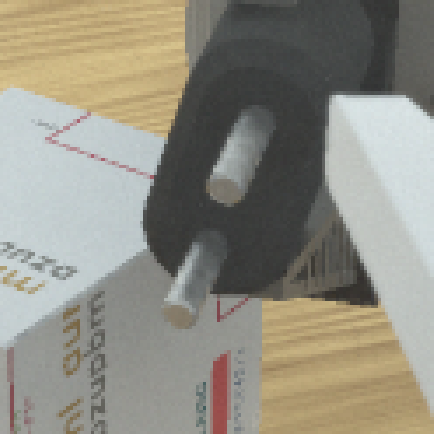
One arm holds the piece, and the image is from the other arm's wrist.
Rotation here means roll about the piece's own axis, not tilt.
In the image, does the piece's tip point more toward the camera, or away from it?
toward

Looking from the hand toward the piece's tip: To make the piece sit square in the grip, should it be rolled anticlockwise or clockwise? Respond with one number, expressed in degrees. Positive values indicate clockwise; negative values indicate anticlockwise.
17

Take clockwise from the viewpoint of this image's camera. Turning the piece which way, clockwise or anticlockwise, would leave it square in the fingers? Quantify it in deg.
anticlockwise, 17 deg

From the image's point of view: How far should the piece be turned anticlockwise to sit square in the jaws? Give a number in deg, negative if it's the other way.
17
